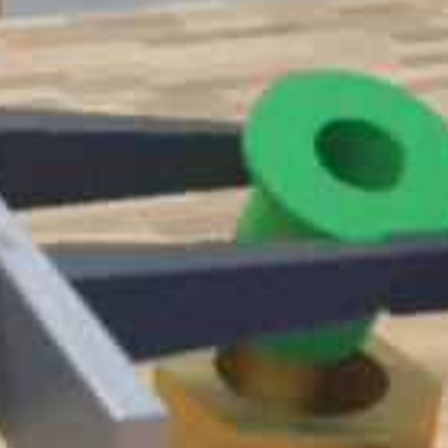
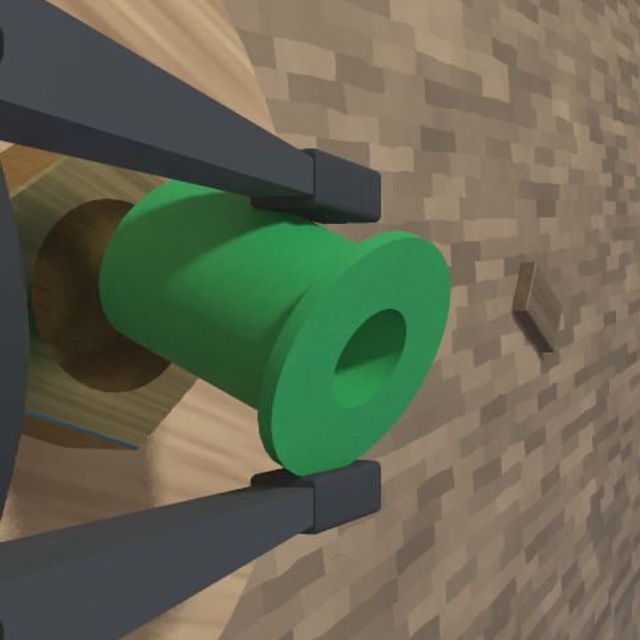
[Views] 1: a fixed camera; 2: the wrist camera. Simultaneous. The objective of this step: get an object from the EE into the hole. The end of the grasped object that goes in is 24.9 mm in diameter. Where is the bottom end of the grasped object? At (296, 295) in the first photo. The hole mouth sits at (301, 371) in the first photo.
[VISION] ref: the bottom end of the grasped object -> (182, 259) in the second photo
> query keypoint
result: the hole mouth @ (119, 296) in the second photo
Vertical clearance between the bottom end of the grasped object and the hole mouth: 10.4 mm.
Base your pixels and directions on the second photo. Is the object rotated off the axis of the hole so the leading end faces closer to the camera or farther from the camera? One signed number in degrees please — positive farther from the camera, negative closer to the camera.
4
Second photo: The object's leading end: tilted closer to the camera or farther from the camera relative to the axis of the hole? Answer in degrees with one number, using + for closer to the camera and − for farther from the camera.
-4
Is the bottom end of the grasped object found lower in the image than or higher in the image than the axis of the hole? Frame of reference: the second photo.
higher
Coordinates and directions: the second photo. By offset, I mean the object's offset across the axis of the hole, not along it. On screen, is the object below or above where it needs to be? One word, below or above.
above
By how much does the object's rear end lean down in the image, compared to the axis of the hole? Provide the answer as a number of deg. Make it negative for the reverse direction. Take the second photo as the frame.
25
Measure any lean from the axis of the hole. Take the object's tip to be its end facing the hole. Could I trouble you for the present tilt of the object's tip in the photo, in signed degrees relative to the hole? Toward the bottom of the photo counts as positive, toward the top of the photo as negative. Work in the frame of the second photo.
-25°
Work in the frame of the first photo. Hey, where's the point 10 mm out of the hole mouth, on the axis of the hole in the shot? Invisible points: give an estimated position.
(310, 311)
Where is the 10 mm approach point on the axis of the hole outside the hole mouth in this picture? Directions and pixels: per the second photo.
(180, 295)
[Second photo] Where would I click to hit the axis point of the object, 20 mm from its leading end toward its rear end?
(298, 320)
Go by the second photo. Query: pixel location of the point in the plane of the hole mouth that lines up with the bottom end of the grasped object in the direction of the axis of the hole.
(119, 261)
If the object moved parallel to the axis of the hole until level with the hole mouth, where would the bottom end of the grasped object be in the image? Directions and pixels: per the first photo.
(287, 356)
